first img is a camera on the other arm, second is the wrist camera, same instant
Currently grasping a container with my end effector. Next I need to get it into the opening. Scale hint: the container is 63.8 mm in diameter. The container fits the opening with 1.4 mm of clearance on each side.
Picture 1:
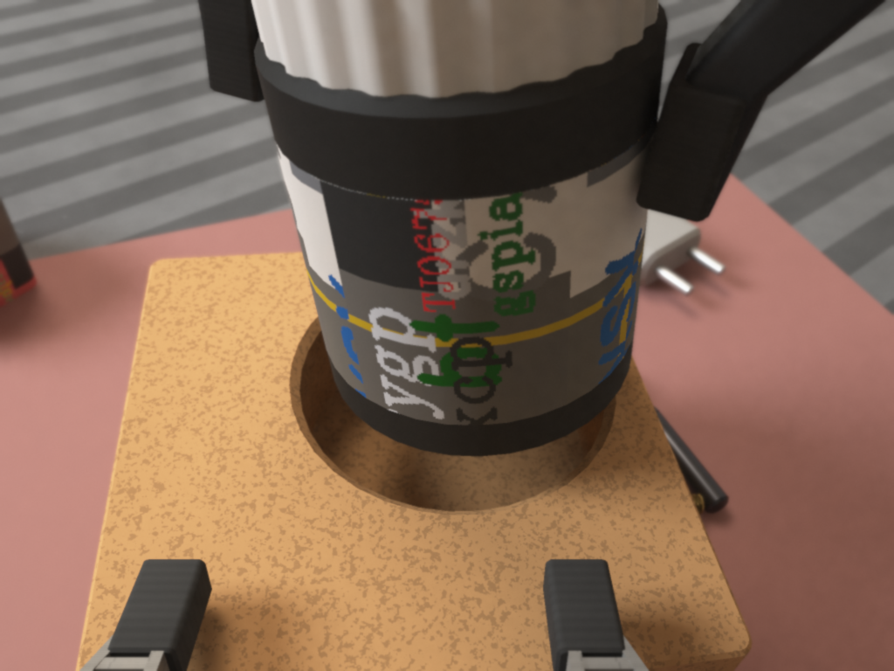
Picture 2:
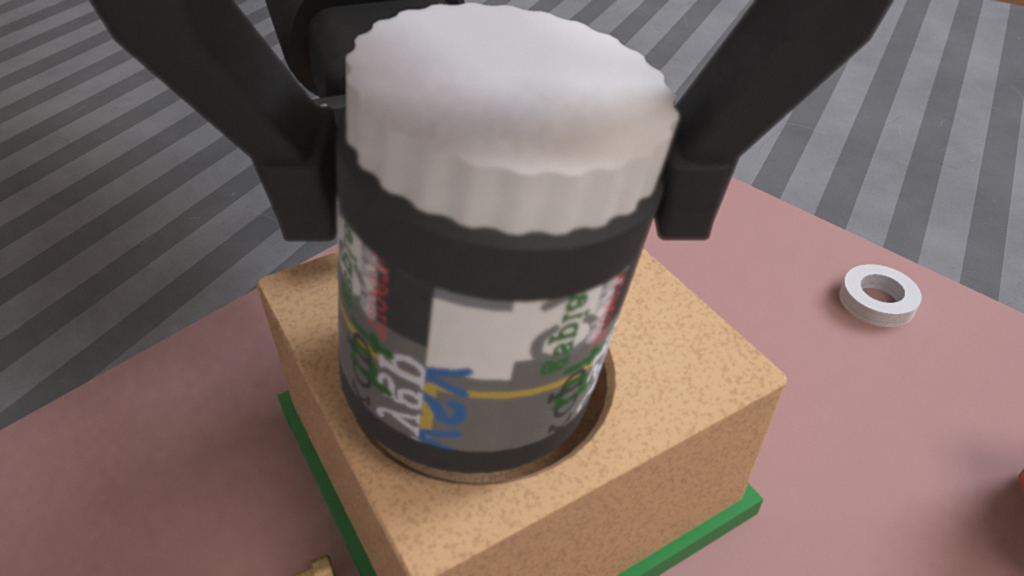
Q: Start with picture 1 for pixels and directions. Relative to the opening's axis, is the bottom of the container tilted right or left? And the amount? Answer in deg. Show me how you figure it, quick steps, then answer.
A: Bottom at [480, 346]
50 mm back along its center line: [465, 134]
If it were straight, that would be at [504, 143]
The difference has a component of 40.0 px left
At about 5.84 px/mm, that's 40.0 / 5.84 = 6.8 mm
Its tail end leans asin(6.8 / 50) = 8° that way, so its bottom points right
Answer: 8 degrees right
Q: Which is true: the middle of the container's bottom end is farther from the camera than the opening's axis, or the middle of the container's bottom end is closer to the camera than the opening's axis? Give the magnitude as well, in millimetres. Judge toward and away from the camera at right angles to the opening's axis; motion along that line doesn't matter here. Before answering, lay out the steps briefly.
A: Picture 1: bottom at [480, 346], opening at [454, 372]
Picture 2: bottom at [466, 369], opening at [482, 369]
Let g be the gap along the axis, d the offset away from picture 1's camera, and s the offset to the right in picture 1
s ≈ 5.0 mm
In picture 1 it looks 6.2 mm out along the axis: 0.67 g + 0.75 d - 0.02 s = 6.2
In picture 2 it looks 0.2 mm out along the axis: 0.66 g - 0.73 d - 0.18 s = 0.2
Solving: g = 5.5 mm, d = 3.5 mm
Answer: 3.5 mm farther
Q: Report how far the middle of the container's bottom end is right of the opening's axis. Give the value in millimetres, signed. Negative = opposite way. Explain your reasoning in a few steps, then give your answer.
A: Bottom at [480, 346], opening at [454, 372]
Gap along the axis ≈ 5.5 mm
Pushed straight in, it lands at [478, 363]
Its miss has a component of 22.9 px right
Scale that way ≈ 4.56 px/mm
Offset = 22.9 / 4.56 = 5.0 mm
Answer: +5.0
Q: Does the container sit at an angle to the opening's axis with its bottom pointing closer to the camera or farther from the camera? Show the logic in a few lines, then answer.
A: If it were straight, the container would be seen about 44° from end-on
It's seen about 47° from end-on
Its tail end leans 47 - 44 = 3° farther from the camera, so its bottom points closer to the camera
Answer: Closer
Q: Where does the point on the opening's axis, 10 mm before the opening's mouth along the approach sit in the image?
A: [456, 341]
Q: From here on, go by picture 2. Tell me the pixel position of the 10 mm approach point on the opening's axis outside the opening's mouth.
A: [481, 344]
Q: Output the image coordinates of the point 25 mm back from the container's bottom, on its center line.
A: [478, 300]
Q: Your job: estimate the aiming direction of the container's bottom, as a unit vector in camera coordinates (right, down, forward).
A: [-0.15, 0.72, 0.68]
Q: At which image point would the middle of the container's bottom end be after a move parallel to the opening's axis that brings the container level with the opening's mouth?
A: [467, 383]
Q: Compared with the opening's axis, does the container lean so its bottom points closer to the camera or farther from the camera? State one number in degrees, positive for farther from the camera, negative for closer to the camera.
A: +1
